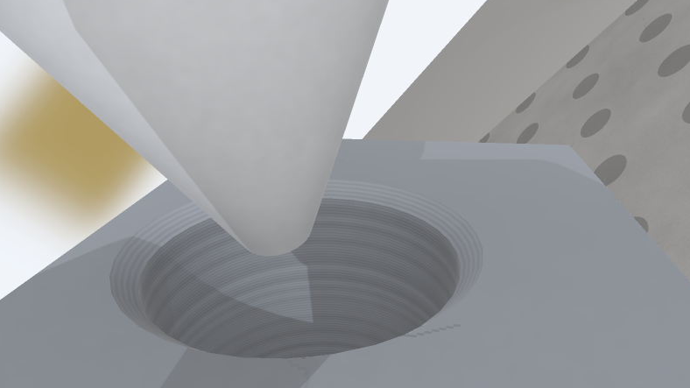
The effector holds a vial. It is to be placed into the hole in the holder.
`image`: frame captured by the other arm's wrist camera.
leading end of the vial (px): x=276, y=231
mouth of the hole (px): x=303, y=239
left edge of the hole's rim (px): x=139, y=252
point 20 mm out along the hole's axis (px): x=290, y=21
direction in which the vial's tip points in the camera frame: [0.09, 0.79, 0.60]
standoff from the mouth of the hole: 1.1 mm
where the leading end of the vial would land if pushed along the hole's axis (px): x=277, y=241
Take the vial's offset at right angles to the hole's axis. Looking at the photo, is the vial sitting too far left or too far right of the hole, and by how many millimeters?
Too far left, 2.4 mm
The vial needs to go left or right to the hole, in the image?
Right
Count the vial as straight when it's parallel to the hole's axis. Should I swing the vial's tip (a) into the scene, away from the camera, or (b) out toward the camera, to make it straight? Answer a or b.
b
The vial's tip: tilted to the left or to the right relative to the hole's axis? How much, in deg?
right, 7 degrees
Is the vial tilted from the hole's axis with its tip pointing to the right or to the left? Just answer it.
right
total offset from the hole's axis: 2.4 mm
